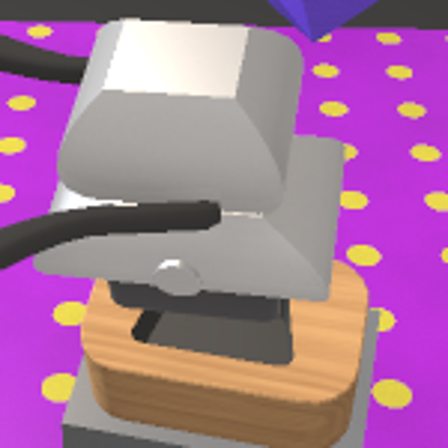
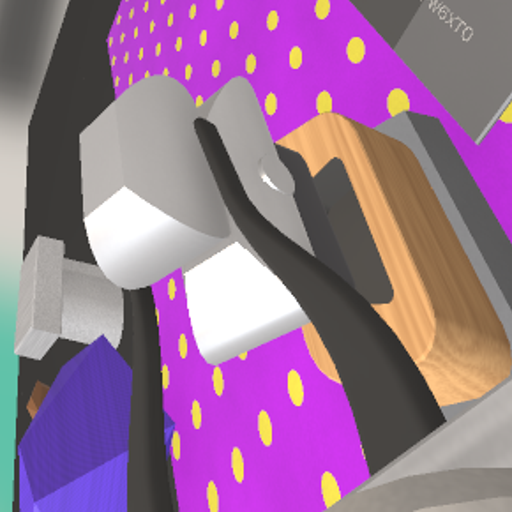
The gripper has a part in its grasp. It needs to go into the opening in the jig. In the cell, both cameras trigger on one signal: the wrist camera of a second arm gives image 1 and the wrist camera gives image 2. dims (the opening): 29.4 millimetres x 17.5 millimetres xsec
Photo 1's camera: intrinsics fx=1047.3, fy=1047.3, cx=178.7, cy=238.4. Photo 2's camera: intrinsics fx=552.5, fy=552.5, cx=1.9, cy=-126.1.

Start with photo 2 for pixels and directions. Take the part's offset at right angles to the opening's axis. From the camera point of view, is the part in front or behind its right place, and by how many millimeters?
In front, 2 mm
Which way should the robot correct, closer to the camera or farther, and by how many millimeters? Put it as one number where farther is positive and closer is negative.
+2 mm
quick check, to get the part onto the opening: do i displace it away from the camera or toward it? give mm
away from the camera, 2 mm
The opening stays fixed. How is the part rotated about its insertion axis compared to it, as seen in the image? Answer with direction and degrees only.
counterclockwise 3 degrees
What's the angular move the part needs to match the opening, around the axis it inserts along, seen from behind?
3 degrees clockwise
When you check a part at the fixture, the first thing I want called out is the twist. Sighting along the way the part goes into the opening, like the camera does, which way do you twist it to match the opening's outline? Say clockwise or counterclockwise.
clockwise
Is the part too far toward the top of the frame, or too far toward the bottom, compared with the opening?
Too far toward the bottom
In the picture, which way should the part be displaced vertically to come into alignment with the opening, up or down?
Up
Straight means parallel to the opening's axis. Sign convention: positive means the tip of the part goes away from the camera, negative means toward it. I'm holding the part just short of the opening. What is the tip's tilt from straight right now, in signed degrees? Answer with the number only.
2
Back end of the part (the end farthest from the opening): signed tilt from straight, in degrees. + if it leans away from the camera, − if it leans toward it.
-2°
